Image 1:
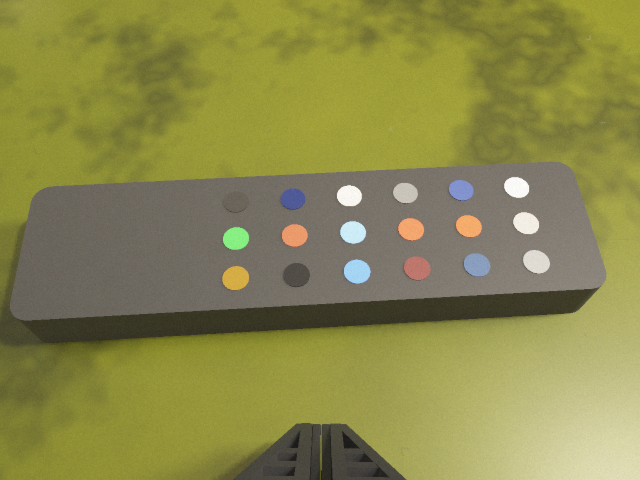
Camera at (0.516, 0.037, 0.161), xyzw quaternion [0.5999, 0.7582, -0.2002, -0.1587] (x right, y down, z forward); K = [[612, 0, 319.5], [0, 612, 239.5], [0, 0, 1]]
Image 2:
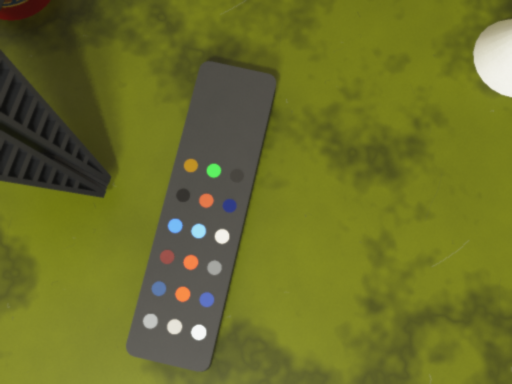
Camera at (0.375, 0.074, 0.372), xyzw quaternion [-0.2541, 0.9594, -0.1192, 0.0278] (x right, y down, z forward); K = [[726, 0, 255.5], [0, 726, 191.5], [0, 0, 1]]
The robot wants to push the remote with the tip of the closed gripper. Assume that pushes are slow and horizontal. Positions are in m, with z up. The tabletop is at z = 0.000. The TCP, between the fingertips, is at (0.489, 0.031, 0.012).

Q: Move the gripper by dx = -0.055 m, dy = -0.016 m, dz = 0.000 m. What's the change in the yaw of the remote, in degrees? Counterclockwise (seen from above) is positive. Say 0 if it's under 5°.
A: 0
